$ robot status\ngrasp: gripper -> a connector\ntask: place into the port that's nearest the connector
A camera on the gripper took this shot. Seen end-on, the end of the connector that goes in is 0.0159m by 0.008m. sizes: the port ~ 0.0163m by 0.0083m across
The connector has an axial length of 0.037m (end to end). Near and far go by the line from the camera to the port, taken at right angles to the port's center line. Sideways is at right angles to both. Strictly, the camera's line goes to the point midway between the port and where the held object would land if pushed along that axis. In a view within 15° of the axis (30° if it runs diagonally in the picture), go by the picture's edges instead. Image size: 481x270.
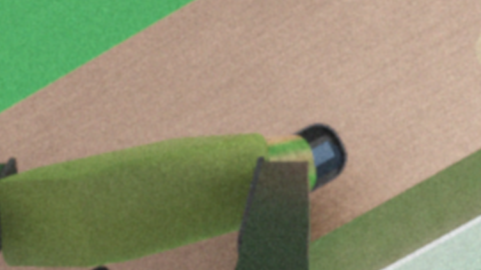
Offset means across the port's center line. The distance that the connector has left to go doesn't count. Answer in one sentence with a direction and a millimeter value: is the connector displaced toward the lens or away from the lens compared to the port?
It is displaced 3.8 mm toward the lens.
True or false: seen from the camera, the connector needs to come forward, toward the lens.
False
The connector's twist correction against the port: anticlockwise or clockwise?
The twist correction is anticlockwise.
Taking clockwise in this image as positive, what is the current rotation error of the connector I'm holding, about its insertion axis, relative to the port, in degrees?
+27°
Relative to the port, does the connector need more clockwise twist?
No.
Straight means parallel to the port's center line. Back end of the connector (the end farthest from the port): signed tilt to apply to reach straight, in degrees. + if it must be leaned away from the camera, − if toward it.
-23°
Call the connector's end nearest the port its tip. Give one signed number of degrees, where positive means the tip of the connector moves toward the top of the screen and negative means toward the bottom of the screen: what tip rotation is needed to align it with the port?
-26
